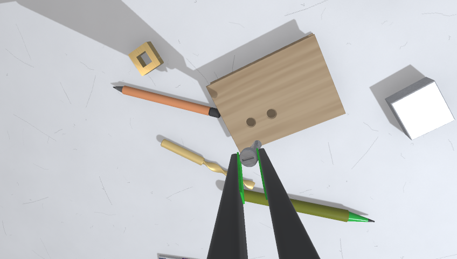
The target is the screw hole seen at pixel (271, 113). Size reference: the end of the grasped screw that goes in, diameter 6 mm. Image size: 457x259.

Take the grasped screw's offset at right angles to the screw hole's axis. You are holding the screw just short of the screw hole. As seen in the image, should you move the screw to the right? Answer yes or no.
Yes
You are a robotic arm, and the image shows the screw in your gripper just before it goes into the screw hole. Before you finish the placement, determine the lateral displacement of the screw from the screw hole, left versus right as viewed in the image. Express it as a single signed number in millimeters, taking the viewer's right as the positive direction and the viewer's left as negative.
-5 mm
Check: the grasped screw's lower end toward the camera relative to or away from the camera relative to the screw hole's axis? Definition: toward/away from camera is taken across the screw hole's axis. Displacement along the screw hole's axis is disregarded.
away
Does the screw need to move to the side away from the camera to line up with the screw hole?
No
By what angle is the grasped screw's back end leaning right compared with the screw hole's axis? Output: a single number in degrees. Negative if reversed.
-9
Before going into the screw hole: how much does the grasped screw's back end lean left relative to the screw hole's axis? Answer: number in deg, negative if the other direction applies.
9
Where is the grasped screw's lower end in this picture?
[257, 144]
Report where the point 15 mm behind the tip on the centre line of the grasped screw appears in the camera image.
[251, 152]
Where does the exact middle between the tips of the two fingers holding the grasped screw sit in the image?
[248, 156]
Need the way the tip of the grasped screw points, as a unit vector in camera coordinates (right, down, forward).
[0.33, -0.32, 0.89]
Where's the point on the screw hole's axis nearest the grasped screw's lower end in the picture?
[268, 131]
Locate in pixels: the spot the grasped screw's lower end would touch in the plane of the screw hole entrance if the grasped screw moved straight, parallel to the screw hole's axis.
[261, 124]
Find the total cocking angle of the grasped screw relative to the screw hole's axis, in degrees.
9°
